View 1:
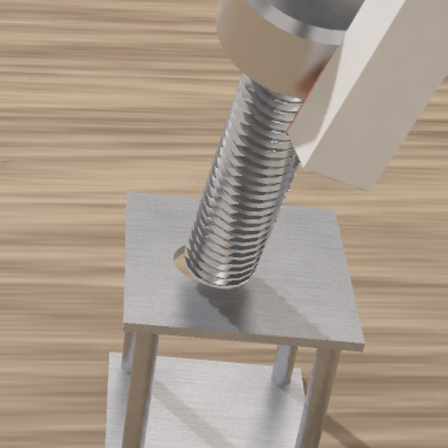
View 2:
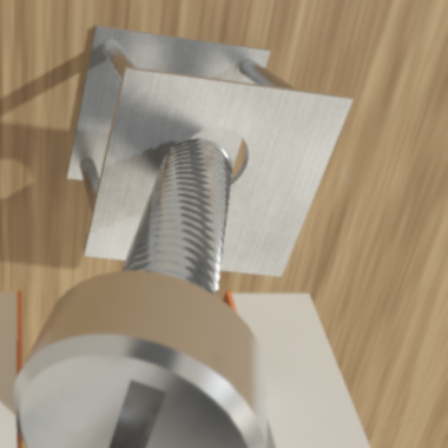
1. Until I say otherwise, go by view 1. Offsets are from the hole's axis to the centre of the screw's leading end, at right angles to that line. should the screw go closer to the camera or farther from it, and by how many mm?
farther from the camera, 4.7 mm

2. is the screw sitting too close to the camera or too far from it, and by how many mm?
too close to the camera, 4.7 mm

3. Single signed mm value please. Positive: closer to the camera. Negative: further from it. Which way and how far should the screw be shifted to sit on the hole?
-4.7

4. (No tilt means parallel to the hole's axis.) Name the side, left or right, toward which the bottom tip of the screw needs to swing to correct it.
right

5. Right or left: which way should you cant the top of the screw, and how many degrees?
Left, 7 degrees

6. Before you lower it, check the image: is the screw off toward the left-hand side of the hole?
No

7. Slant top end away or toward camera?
away

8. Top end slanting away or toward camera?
toward

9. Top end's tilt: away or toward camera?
toward
